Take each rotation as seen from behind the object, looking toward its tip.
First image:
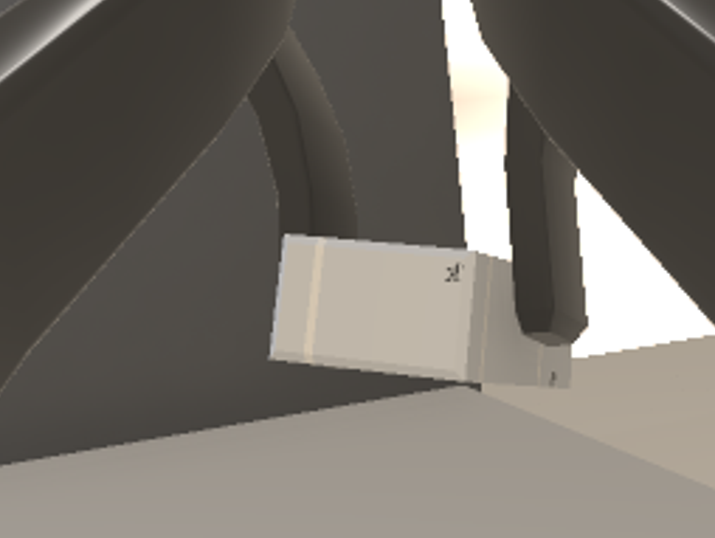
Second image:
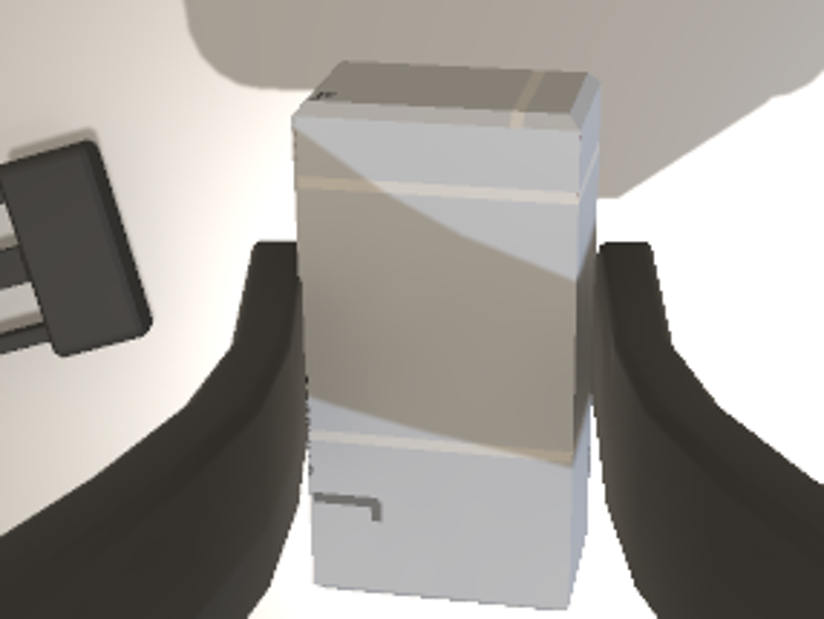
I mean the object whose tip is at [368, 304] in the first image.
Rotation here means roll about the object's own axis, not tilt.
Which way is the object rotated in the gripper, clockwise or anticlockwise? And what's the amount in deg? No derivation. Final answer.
anticlockwise, 11 deg
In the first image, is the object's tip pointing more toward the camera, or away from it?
toward
